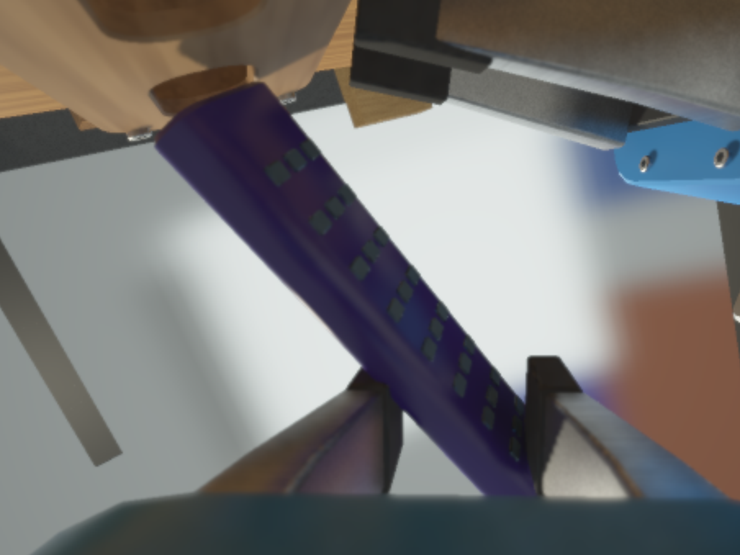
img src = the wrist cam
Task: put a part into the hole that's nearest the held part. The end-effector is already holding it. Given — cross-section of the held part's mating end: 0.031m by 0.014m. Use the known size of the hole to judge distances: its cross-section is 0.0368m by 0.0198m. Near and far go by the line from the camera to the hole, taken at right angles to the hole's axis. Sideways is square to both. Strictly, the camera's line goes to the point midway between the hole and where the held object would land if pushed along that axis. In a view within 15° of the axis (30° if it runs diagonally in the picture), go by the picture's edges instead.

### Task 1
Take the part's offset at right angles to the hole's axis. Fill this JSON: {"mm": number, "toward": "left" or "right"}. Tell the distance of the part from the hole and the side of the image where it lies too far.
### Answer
{"mm": 0.7, "toward": "left"}

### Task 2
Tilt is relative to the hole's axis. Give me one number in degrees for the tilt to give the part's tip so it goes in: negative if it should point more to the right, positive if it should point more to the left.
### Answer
-20°

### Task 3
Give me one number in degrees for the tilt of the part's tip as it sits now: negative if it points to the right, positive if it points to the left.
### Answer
+20°

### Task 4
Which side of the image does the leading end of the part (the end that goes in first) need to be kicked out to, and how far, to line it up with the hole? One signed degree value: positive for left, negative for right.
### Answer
-20°

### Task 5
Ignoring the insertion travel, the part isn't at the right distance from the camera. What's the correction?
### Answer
Move it farther from the camera.

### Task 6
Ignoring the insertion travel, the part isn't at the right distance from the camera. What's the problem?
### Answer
It's too close to the camera.

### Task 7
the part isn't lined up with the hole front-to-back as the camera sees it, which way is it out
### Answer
forward, toward the camera
